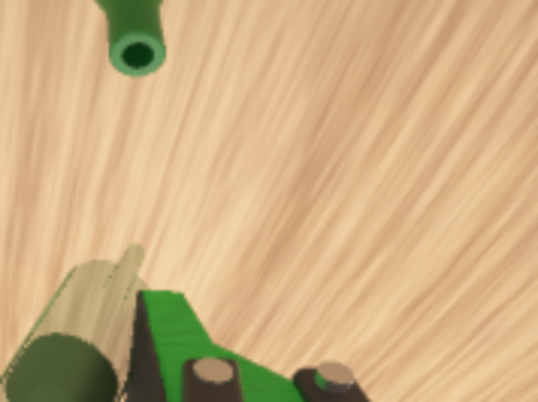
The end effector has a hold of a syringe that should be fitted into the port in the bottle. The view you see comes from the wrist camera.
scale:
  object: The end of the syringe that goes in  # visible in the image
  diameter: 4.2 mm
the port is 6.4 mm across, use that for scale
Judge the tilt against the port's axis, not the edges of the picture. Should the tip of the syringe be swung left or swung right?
It should be swung left.

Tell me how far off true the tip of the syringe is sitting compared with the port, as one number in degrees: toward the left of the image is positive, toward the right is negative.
-18°

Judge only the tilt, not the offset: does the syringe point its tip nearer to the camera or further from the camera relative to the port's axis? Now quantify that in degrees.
22° further

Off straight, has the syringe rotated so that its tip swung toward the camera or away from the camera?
Away from the camera

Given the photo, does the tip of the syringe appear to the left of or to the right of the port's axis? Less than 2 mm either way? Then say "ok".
left

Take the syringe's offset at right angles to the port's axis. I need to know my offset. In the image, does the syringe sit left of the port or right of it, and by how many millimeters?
Left of it, 4 mm

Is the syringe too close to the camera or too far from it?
Too far

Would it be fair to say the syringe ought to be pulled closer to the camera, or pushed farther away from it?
pulled

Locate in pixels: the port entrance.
(137, 55)

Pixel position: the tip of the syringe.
(136, 251)

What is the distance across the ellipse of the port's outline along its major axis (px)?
33

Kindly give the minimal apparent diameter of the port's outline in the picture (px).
26

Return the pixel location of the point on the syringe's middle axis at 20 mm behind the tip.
(102, 314)

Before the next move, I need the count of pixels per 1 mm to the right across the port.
5.2

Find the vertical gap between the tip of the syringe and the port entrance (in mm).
35

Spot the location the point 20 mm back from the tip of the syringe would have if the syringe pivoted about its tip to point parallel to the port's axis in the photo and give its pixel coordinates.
(143, 347)

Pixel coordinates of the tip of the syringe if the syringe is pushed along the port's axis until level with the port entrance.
(126, 123)
